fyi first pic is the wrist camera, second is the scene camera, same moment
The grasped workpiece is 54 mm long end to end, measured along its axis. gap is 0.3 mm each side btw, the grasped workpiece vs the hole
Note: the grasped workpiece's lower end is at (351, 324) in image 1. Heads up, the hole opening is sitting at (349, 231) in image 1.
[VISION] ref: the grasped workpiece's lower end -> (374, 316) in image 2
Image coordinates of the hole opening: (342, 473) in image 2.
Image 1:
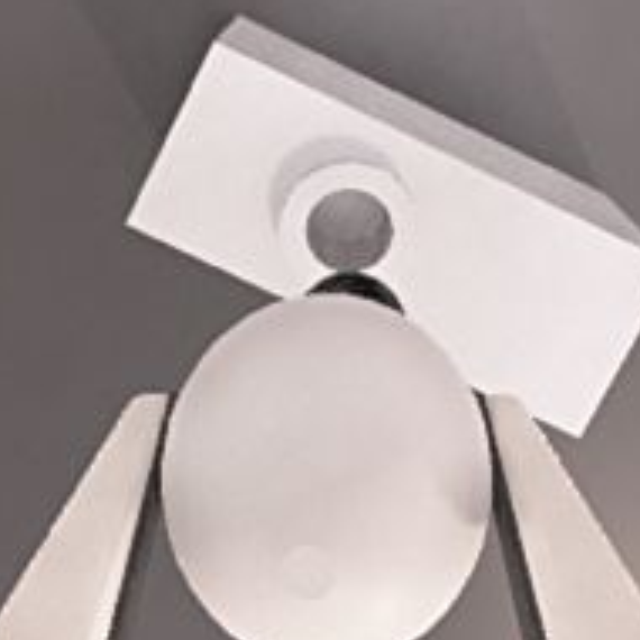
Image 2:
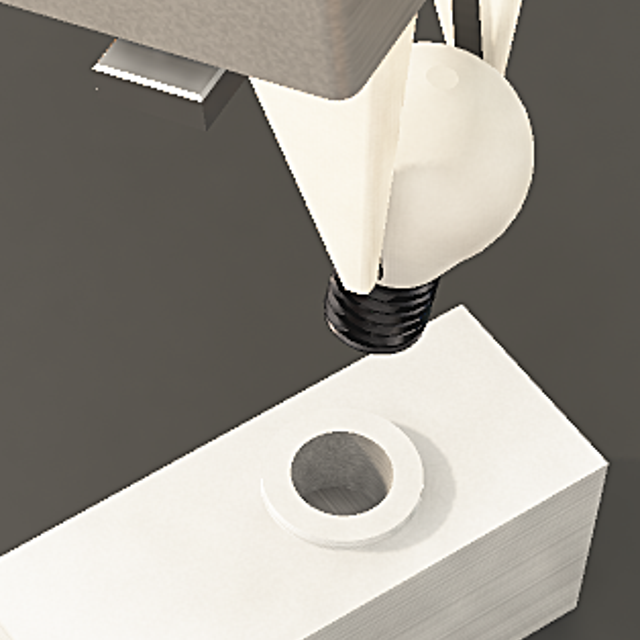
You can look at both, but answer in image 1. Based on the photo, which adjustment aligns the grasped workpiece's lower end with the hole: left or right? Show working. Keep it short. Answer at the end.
Leading end at (351, 324), hole at (349, 231)
Gap along the axis ≈ 44.4 mm
Pushed straight in, it lands at (345, 219)
Its miss has a component of 3.4 px left
Scale that way ≈ 5.03 px/mm
Offset = 3.4 / 5.03 = 0.7 mm
=> right
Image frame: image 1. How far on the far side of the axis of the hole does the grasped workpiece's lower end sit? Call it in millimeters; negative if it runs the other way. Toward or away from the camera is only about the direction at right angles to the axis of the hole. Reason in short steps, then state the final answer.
Image 1: leading end at (351, 324), hole at (349, 231)
Image 2: leading end at (374, 316), hole at (342, 473)
Let g be the gap along the axis, d the offset away from image 1's camera, and s the offset to the right in image 1
s ≈ -0.7 mm
In image 1 it looks 13.3 mm out along the axis: 0.35 g + 0.94 d + 0.01 s = 13.3
In image 2 it looks 25.2 mm out along the axis: 0.57 g + 0.27 d - 0.77 s = 25.2
Solving: g = 44.4 mm, d = -2.4 mm
=> -2.4
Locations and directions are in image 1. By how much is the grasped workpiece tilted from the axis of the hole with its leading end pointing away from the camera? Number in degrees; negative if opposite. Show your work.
Leading end at (351, 324)
50 mm back along its center line: (312, 543)
If it were straight, that would be at (367, 589)
The difference has a component of 46.0 px closer to the camera
At about 10.34 px/mm, that's 46.0 / 10.34 = 4.4 mm
Its rear end leans asin(4.4 / 50) = 5° that way, so its leading end points farther from the camera
=> +5
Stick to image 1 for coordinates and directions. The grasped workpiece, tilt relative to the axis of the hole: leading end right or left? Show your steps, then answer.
Leading end at (351, 324)
50 mm back along its center line: (312, 543)
If it were straight, that would be at (367, 589)
The difference has a component of 51.6 px left
At about 11.24 px/mm, that's 51.6 / 11.24 = 4.6 mm
Its rear end leans asin(4.6 / 50) = 5° that way, so its leading end points right
=> right
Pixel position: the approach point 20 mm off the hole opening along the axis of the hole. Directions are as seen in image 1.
(352, 272)
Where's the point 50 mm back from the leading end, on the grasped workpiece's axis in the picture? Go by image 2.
(436, 96)
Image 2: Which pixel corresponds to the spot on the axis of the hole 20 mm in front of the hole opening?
(348, 404)
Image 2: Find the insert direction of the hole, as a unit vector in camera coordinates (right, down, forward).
[0.04, 0.57, 0.82]
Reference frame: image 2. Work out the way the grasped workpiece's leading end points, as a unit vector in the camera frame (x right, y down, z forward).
[-0.08, 0.60, 0.80]
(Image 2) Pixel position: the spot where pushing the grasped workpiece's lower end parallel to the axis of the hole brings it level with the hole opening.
(357, 475)
